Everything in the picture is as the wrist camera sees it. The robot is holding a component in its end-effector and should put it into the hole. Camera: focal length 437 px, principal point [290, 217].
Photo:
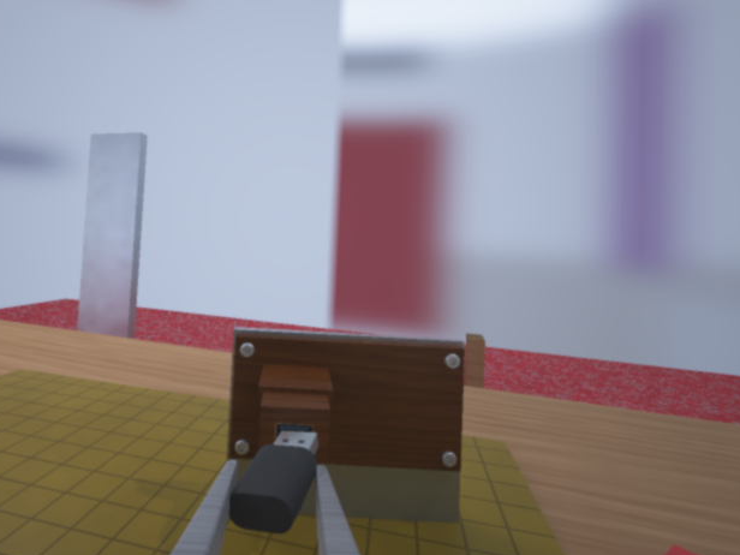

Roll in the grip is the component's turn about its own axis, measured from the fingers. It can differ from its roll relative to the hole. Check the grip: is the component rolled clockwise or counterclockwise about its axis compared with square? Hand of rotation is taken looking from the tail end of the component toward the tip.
counterclockwise

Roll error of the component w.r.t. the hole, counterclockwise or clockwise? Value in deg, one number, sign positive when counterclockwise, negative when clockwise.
+9

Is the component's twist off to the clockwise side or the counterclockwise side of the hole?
counterclockwise

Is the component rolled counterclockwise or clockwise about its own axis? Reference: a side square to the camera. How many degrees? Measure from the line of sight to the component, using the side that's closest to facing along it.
34° counterclockwise

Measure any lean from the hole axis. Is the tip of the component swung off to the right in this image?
Yes.

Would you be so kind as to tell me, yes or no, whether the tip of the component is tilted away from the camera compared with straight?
No
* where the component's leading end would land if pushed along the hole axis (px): [299, 429]

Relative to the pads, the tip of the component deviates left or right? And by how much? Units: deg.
17° right
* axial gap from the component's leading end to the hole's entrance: 6.2 mm
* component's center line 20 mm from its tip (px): [278, 477]

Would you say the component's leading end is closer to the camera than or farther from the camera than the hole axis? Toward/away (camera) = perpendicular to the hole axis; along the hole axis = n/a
closer

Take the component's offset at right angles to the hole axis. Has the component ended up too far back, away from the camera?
No
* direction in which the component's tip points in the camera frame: [0.32, -0.07, 0.95]
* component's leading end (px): [299, 438]
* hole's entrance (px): [294, 431]
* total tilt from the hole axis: 19°
